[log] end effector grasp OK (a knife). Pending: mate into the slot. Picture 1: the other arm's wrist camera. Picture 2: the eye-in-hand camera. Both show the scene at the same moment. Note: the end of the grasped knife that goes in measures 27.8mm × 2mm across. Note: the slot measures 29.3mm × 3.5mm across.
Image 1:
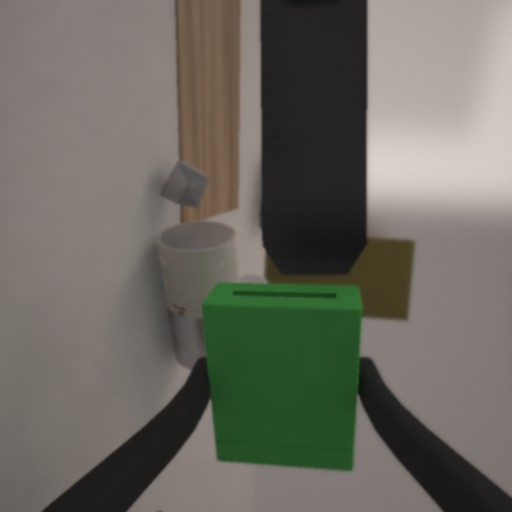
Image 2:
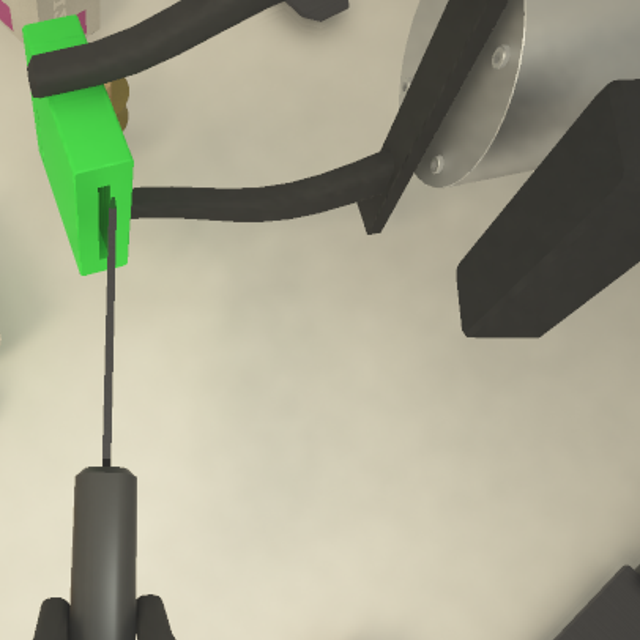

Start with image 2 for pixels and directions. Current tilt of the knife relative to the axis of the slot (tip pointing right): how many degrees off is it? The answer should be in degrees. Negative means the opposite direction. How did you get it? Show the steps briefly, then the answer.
Tip at (112, 220)
50 mm back along its center line: (108, 387)
If it were straight, that would be at (169, 377)
The difference has a component of 60.4 px left
At about 3.94 px/mm, that's 60.4 / 3.94 = 15.3 mm
Its rear end leans asin(15.3 / 50) = 18° that way, so its tip points right
Final answer: 18
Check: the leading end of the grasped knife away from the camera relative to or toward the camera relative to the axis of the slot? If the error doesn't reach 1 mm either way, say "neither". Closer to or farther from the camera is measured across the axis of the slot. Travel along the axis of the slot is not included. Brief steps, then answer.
Image 2: tip at (112, 220), slot at (104, 225)
Image 1: tip at (314, 274), slot at (283, 294)
Let g be the gap along the axis, d the offset away from image 2's camera, and s the offset to the right in image 2
s ≈ 2.6 mm
In image 2 it looks -0.3 mm out along the axis: 0.78 g + 0.63 d - 0.01 s = -0.3
In image 1 it looks 8.4 mm across the axis (right is positive): -0.99 d + 0.13 s = 8.4
Solving: g = 6.2 mm, d = -8.1 mm
Final answer: Toward
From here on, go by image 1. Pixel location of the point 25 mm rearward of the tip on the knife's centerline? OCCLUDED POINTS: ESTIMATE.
(313, 181)
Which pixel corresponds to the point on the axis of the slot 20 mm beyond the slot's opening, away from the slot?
(281, 223)
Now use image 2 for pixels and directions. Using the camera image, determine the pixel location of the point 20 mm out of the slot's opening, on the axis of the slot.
(124, 281)
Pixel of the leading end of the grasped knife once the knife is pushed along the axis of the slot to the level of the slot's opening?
(106, 203)
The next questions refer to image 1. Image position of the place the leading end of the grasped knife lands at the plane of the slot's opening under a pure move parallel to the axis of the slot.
(313, 296)
